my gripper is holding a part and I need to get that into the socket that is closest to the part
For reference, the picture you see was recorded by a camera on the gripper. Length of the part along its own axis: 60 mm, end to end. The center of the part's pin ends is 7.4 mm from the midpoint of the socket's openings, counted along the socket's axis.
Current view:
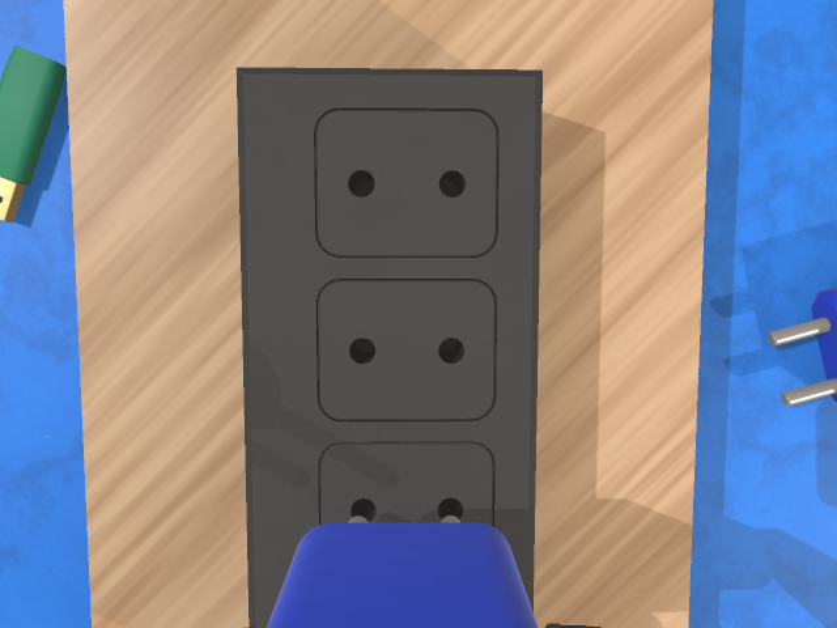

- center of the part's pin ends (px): [404, 524]
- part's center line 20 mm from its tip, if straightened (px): [405, 571]
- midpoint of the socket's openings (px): [406, 510]

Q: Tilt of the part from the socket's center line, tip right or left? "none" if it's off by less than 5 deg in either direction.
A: none

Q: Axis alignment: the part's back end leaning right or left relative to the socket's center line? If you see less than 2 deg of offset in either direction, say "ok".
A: ok
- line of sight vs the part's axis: 23 deg
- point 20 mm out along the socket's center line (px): [407, 552]

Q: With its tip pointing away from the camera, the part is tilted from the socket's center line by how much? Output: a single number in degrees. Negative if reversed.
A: 0
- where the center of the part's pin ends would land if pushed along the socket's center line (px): [404, 511]
